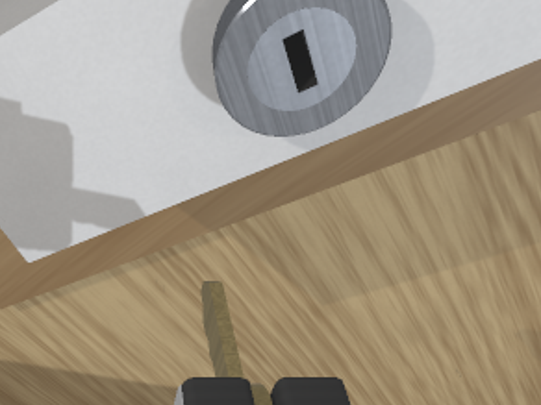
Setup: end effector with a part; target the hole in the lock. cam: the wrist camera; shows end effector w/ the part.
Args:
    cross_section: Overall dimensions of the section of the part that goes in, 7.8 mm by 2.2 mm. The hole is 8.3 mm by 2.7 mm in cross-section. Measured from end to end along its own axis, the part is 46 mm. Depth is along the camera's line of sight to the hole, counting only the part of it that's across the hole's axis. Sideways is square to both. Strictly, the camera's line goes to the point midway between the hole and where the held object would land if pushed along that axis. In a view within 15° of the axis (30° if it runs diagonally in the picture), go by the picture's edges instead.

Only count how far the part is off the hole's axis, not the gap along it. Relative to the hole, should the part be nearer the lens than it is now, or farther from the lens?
Nearer
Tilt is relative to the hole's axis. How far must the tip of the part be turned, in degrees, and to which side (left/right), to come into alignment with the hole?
4 degrees, right
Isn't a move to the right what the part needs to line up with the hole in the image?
Yes
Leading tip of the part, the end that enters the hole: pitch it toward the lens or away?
Away
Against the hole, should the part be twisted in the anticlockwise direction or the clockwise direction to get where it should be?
anticlockwise
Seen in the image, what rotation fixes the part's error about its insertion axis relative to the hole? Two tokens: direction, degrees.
anticlockwise 30
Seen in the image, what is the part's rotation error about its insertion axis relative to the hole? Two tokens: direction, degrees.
clockwise 30
